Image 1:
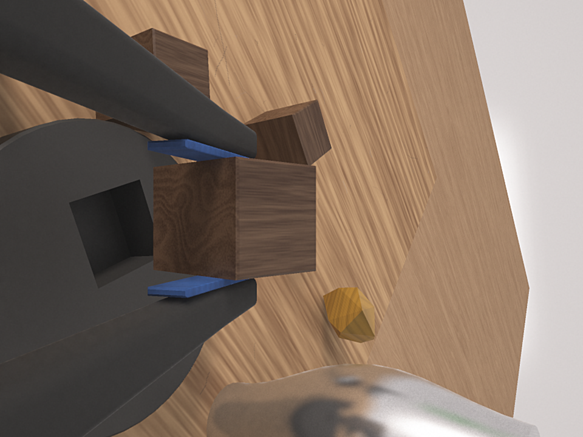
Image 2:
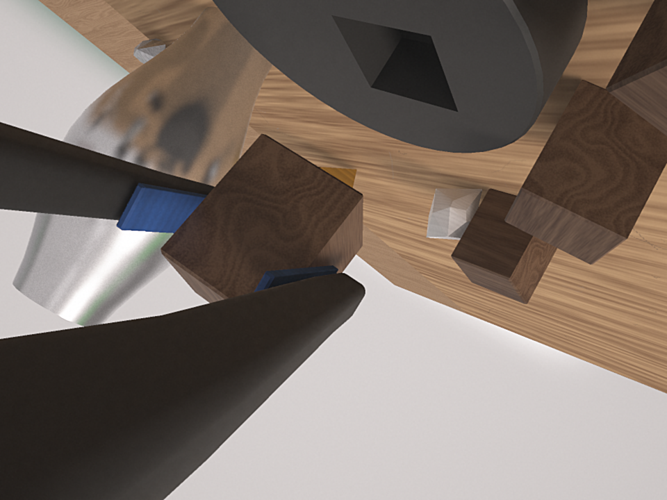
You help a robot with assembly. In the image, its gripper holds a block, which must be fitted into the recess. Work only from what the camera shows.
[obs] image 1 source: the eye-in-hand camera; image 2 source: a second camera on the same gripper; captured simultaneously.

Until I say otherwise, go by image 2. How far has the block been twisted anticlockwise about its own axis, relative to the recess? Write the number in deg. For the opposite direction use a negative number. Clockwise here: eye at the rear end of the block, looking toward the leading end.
-18

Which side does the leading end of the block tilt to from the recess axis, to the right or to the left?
Right

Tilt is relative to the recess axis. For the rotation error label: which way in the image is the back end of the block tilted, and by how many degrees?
Left, 6°

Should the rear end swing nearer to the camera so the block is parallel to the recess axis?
No

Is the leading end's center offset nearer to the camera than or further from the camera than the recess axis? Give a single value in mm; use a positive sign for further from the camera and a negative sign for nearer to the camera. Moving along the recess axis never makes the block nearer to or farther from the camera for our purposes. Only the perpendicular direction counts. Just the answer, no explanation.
-6.1

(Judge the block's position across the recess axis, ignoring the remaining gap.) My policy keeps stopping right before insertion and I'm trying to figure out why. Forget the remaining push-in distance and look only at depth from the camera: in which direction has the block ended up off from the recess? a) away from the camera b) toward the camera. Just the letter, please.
b
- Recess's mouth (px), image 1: [120, 231]
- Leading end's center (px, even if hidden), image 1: [194, 218]
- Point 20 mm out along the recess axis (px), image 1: [155, 228]
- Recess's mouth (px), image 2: [396, 65]
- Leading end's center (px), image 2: [317, 191]
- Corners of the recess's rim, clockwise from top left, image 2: [331, 15], [430, 35], [458, 112], [370, 87]
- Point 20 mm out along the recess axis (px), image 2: [361, 121]
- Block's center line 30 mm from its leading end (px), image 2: [245, 279]
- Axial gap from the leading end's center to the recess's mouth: 45.0 mm
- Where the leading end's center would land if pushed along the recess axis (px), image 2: [401, 55]
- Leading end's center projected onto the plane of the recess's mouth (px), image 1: [106, 226]
